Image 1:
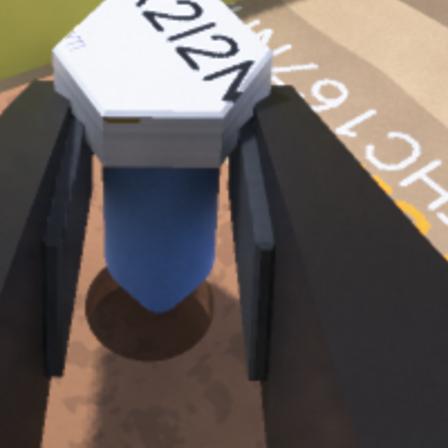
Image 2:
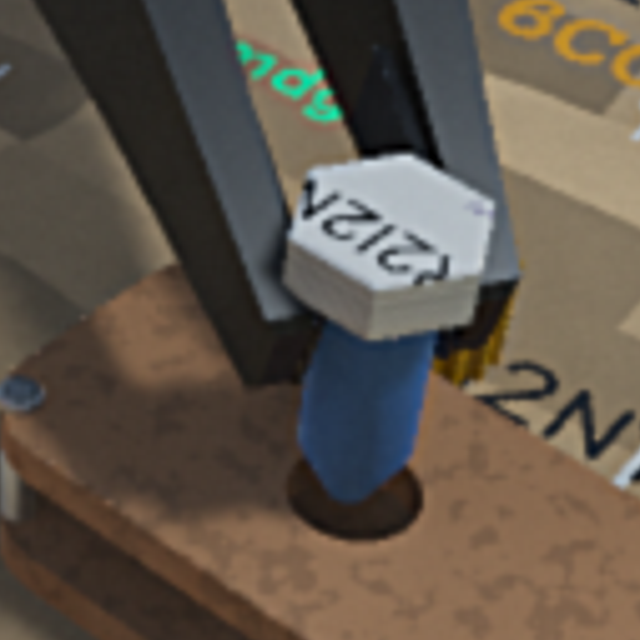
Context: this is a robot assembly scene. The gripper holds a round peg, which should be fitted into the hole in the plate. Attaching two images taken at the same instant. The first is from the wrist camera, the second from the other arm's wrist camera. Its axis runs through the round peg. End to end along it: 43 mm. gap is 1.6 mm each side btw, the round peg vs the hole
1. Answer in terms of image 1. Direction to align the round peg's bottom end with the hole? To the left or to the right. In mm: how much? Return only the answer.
Left, 1 mm
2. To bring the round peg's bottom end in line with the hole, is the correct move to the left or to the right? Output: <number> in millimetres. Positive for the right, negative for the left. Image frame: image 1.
-1
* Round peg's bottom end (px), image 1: [159, 295]
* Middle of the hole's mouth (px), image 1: [149, 303]
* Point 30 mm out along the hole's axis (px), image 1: [152, 144]
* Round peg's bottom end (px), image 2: [347, 487]
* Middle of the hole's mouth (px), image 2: [354, 492]
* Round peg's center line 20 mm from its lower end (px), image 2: [367, 369]
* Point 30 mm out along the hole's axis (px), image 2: [384, 311]
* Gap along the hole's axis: 1 mm
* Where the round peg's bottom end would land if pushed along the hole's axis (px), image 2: [346, 495]
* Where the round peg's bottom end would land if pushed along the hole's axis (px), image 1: [159, 302]
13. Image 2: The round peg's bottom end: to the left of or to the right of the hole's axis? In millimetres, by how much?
Left, 1 mm
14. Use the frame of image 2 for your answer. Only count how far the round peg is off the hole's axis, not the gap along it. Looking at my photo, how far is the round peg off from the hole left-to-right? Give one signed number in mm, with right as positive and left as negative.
-1 mm
